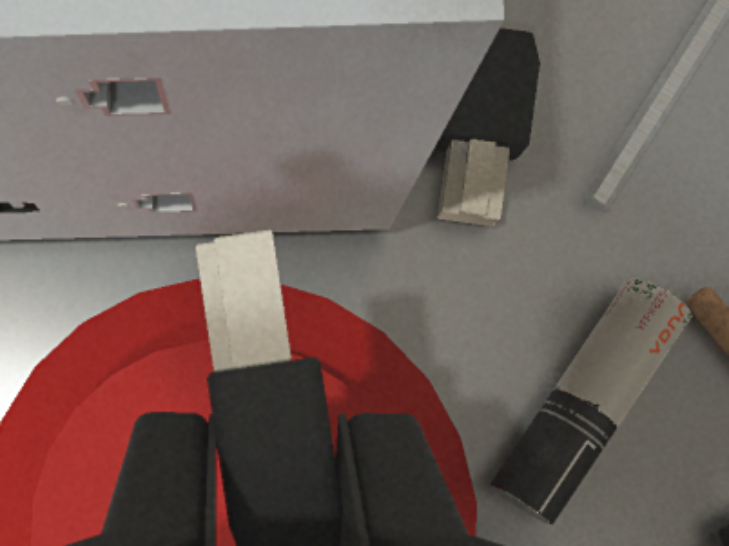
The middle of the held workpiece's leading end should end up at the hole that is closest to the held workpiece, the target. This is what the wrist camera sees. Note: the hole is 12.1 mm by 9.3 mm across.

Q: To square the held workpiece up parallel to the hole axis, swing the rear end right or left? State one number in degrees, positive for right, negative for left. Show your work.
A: Tip at (241, 240)
30 mm back along its center line: (279, 491)
If it were straight, that would be at (247, 495)
The difference has a component of 32.9 px right
At about 8.53 px/mm, that's 32.9 / 8.53 = 3.9 mm
Its rear end leans asin(3.9 / 30) = 7° that way, so its tip points left
So: -7

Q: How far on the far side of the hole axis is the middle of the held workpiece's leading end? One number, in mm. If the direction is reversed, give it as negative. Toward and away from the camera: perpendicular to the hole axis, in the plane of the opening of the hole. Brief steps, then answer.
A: Tip at (241, 240), hole at (131, 97)
Gap along the axis ≈ 20.0 mm
Pushed straight in, it lands at (237, 75)
Its miss has a component of 21.6 px towards the camera
Scale that way ≈ 2.78 px/mm
Offset = 21.6 / 2.78 = 7.8 mm
So: -7.8

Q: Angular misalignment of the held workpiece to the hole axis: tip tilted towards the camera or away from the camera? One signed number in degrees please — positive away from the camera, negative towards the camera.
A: -4
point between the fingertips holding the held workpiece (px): (275, 481)
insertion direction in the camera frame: [-0.02, -1.00, 0.08]
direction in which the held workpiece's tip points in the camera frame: [-0.15, -0.99, 0.01]
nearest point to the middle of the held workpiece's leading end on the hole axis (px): (134, 254)
